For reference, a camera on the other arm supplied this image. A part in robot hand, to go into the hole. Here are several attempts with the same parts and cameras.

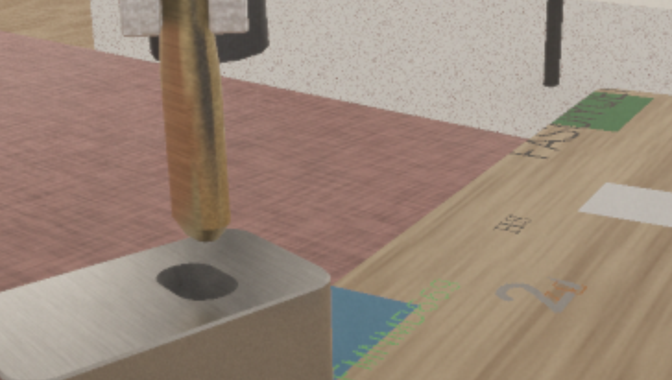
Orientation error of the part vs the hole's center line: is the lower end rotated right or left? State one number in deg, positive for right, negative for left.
0.5

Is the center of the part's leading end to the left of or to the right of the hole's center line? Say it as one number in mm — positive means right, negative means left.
1.9

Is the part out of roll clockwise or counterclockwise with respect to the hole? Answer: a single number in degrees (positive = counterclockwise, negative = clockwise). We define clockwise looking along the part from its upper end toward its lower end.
0.1
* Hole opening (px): (196, 281)
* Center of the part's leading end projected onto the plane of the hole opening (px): (205, 274)
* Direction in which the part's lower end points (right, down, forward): [0.01, 0.94, 0.33]

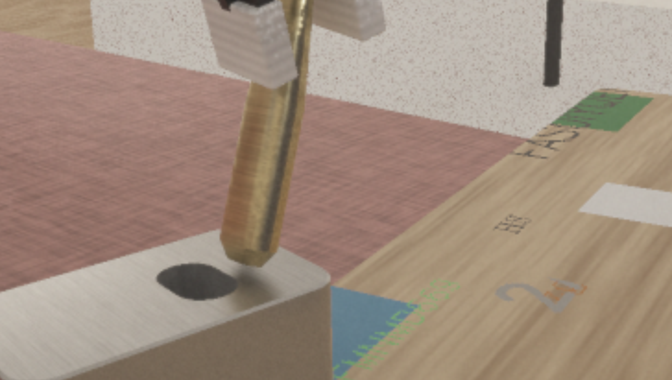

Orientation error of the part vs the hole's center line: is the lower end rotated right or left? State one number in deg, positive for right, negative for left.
-14.0

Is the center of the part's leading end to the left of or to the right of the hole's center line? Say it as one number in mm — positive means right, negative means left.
10.7

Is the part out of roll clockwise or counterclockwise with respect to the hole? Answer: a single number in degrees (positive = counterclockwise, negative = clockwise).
0.0
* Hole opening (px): (196, 281)
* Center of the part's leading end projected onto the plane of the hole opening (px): (245, 270)
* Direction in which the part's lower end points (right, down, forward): [-0.19, 0.98, 0.03]

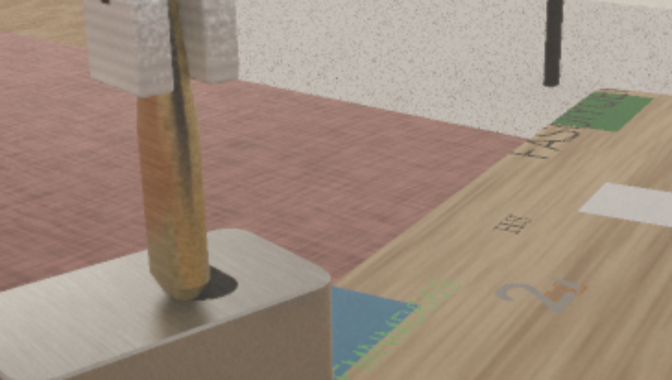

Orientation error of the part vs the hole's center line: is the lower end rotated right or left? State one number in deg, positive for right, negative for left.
0.3

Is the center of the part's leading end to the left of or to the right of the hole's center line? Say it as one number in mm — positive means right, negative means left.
-3.6

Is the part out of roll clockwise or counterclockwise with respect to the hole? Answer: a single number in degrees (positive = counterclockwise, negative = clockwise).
0.0
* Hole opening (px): (196, 281)
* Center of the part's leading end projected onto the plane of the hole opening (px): (181, 295)
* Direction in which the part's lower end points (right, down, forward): [0.01, 0.94, 0.33]

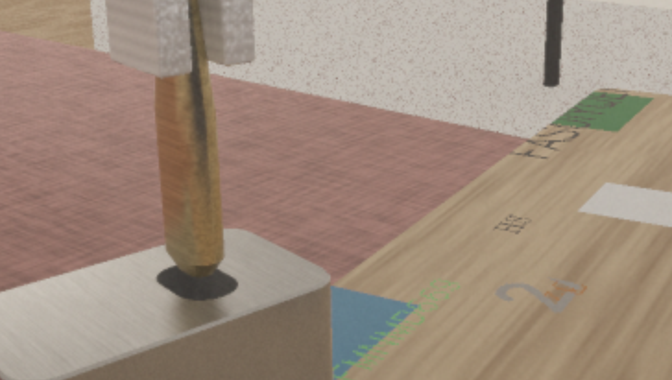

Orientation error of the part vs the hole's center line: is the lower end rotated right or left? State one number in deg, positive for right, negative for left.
0.0

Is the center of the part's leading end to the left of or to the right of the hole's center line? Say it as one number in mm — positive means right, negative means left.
0.0

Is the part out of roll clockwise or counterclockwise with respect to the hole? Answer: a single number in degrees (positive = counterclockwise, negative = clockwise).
0.0
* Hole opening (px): (196, 281)
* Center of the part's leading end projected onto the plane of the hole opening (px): (196, 281)
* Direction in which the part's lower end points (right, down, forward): [0.01, 0.94, 0.33]

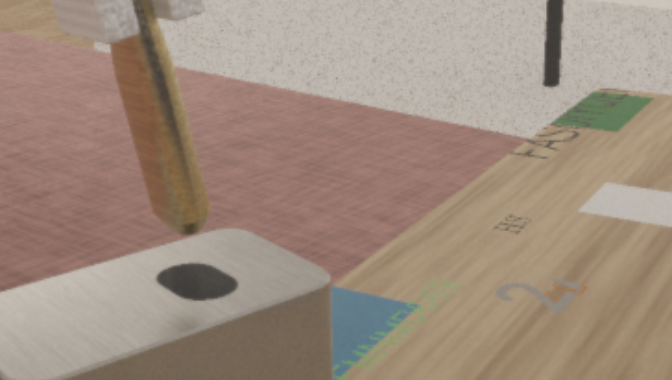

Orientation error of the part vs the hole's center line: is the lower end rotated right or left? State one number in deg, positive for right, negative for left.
9.5

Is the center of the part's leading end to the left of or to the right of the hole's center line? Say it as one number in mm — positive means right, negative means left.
-1.5

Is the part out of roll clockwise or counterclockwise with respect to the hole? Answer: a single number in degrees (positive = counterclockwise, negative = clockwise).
0.0
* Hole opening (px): (196, 281)
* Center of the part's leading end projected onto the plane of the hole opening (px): (189, 277)
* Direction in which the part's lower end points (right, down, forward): [0.16, 0.90, 0.40]

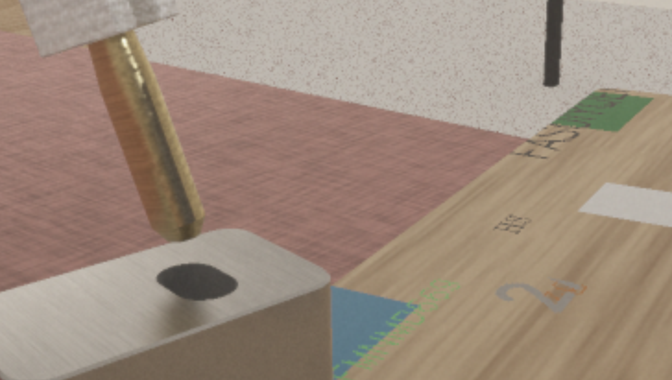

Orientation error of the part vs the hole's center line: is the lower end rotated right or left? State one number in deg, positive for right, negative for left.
15.5

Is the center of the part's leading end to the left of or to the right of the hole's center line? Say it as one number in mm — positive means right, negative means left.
-2.0

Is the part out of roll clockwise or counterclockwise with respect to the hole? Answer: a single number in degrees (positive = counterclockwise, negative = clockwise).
1.6
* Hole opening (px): (196, 281)
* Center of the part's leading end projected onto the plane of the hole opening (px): (186, 270)
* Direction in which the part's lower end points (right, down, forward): [0.30, 0.93, 0.20]

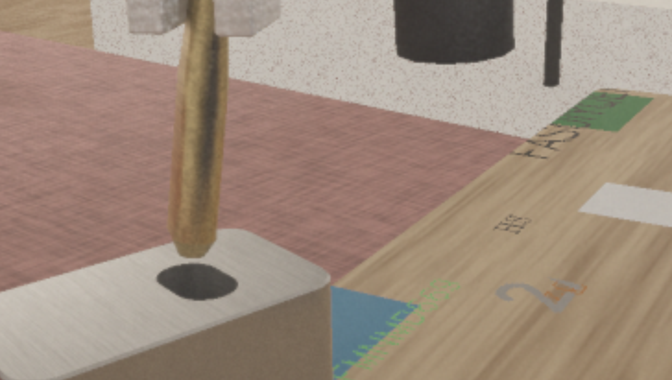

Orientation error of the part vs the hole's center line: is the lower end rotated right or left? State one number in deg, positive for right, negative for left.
-7.8

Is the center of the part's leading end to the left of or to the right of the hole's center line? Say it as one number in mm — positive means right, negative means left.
-1.0

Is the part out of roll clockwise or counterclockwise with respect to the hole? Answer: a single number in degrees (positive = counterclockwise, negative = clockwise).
-22.2
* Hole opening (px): (196, 281)
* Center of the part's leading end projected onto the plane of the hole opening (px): (193, 303)
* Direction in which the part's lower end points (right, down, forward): [-0.11, 0.97, 0.23]

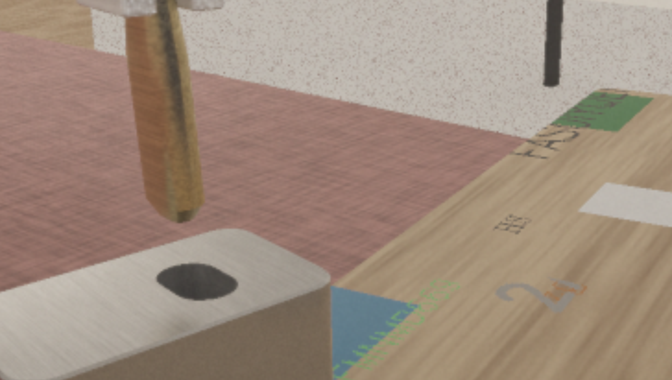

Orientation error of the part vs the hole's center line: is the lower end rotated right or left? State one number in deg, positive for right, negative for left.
2.6

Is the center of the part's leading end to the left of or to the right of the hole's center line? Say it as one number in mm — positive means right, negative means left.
-3.2

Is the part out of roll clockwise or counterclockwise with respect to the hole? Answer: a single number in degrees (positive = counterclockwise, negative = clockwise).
2.4
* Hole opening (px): (196, 281)
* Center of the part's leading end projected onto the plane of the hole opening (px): (181, 271)
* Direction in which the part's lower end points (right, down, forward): [0.04, 0.93, 0.37]
